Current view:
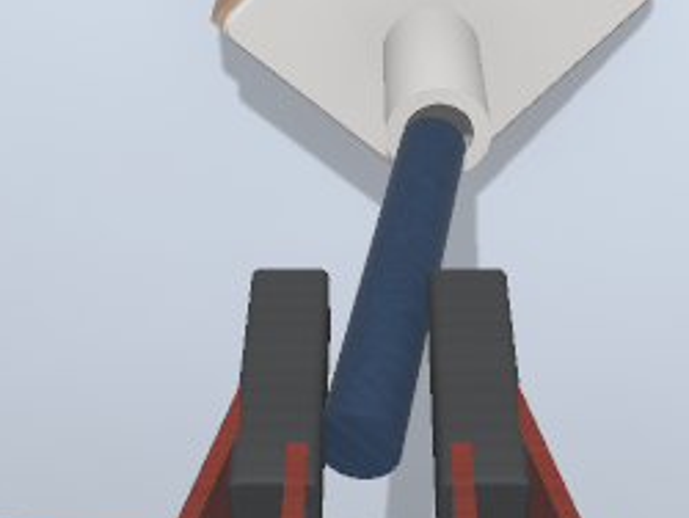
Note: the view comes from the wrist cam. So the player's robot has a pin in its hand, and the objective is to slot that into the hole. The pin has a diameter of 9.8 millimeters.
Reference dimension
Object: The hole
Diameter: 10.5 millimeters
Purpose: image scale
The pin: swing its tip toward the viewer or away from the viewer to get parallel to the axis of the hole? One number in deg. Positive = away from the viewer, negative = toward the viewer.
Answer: -1
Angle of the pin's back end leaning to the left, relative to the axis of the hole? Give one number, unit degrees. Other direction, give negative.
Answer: +10
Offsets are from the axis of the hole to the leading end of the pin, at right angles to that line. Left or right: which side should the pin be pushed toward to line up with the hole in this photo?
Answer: right
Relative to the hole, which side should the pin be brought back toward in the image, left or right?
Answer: Right
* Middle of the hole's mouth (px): [438, 134]
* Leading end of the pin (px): [432, 146]
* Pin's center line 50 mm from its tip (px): [379, 361]
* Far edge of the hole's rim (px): [441, 164]
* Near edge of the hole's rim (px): [435, 103]
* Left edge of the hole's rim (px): [403, 137]
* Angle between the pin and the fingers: 9°
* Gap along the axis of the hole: 1.8 mm
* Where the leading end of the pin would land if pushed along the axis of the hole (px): [432, 139]
